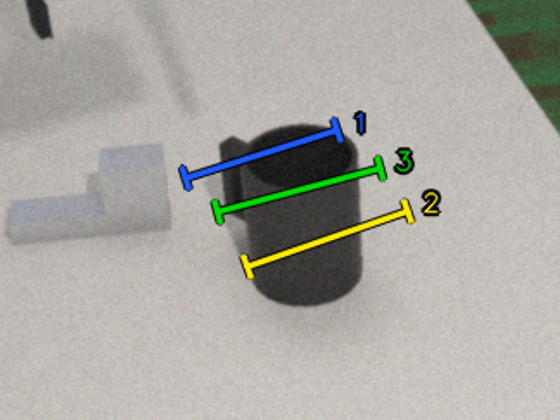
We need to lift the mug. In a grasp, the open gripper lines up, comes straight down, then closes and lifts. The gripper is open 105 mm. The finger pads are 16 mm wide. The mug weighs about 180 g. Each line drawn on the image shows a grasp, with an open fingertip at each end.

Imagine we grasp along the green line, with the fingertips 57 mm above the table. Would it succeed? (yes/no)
yes
